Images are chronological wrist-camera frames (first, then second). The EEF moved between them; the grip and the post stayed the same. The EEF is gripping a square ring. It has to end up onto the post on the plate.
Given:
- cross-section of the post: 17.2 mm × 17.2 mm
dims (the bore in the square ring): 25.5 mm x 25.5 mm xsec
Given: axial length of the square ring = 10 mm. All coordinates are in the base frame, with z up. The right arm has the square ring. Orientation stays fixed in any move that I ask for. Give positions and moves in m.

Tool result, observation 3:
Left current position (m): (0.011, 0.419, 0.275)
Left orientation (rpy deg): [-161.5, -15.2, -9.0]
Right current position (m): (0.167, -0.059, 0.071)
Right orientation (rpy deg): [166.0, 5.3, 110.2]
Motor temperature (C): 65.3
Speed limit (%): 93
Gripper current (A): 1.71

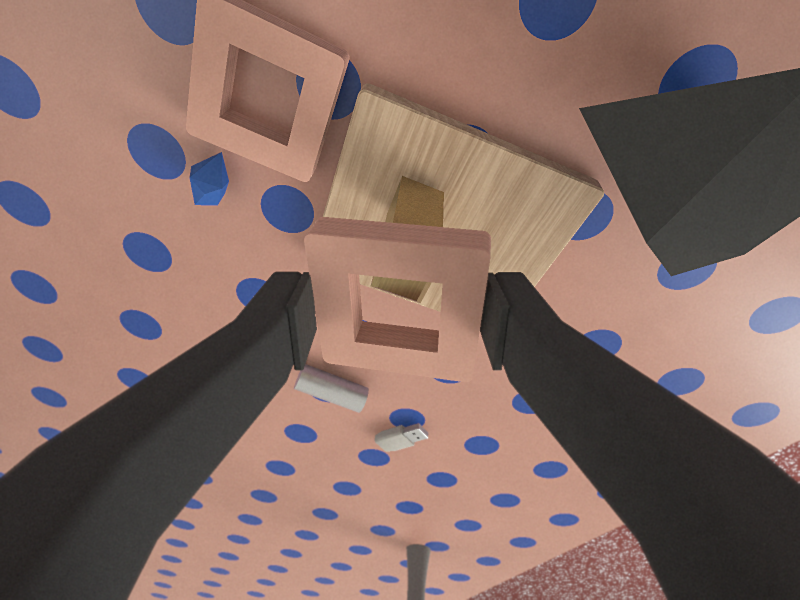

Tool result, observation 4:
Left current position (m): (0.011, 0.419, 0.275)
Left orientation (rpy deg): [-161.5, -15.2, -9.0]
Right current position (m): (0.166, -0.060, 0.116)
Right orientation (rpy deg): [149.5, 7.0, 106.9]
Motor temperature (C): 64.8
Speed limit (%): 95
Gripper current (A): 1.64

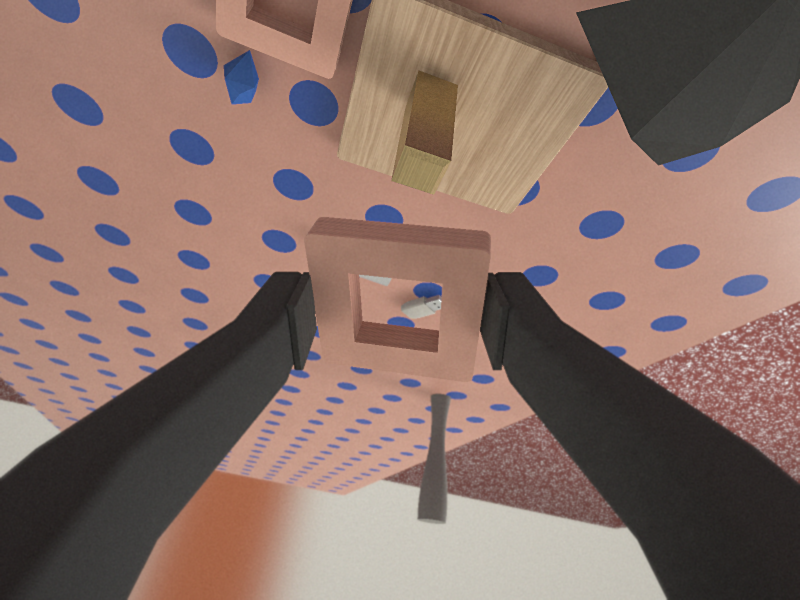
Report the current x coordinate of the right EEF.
0.166
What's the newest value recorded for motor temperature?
64.8 C
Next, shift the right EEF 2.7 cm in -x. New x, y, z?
(0.139, -0.060, 0.116)
